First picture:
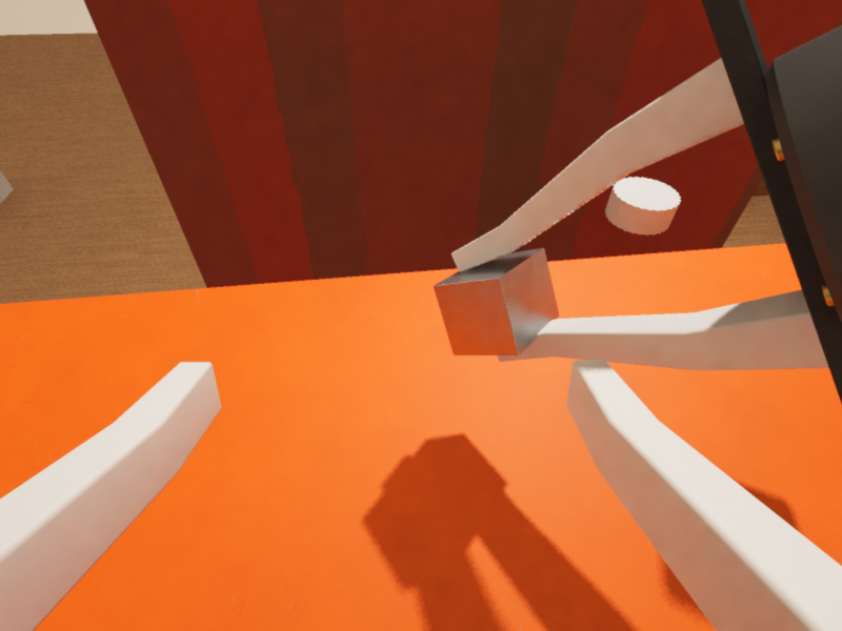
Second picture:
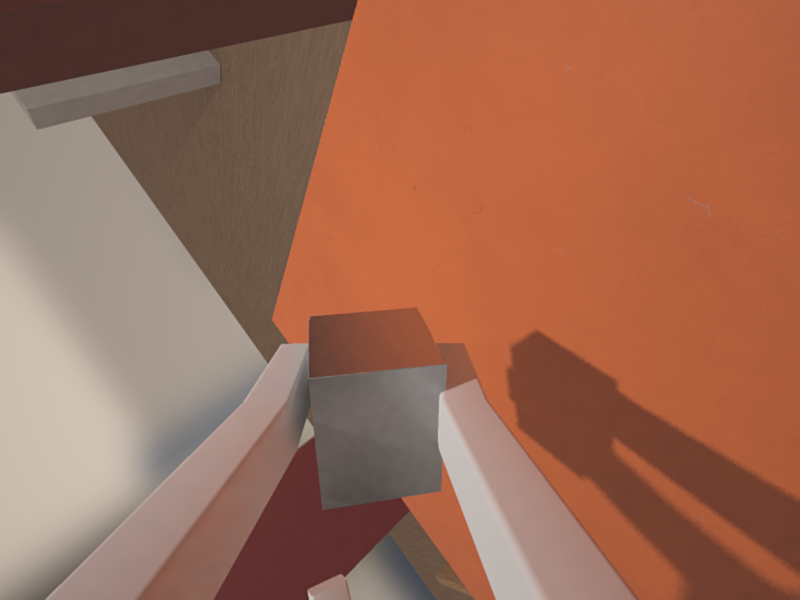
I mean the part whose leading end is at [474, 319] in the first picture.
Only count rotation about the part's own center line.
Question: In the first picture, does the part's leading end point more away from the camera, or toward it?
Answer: Toward

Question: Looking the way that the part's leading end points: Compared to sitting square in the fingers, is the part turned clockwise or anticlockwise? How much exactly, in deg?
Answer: Anticlockwise, 11°

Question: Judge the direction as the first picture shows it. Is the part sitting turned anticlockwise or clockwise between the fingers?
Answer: Clockwise

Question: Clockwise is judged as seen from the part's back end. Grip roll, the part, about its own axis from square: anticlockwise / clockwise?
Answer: Anticlockwise
